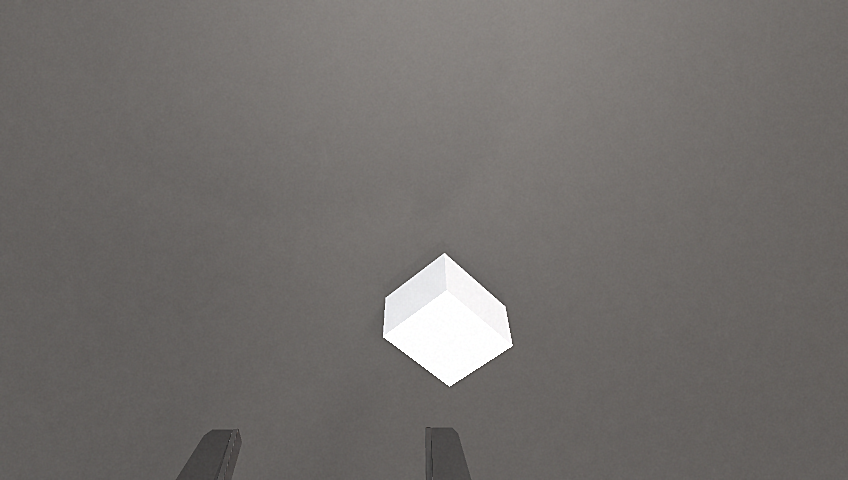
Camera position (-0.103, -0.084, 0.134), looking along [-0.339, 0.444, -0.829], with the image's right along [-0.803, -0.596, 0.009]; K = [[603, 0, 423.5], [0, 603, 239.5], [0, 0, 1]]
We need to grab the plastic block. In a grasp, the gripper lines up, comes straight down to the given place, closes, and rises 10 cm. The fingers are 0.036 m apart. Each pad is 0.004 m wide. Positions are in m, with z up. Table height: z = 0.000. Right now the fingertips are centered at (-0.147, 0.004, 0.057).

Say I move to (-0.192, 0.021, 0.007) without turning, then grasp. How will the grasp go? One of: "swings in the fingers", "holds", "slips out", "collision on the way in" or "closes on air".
closes on air
